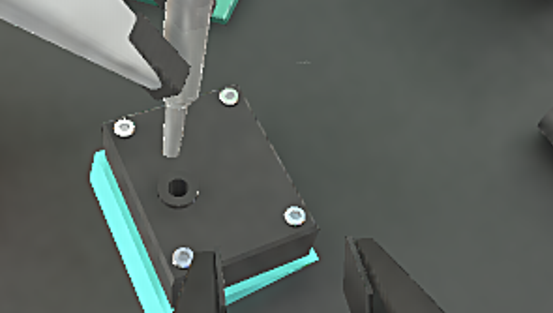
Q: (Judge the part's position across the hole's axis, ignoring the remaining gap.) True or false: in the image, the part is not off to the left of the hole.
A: False
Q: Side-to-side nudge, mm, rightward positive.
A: 2 mm
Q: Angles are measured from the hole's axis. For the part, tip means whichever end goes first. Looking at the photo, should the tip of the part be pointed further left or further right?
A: It should be pointed further right.
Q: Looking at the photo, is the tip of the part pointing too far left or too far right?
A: It's pointing too far left.
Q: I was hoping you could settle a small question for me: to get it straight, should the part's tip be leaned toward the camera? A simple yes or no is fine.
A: No
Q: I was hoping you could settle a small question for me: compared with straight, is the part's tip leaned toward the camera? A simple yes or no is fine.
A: Yes
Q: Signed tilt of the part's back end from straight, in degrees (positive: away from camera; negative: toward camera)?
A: +17°
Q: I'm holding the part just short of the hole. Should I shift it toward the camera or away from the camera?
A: I should shift it away from the camera.
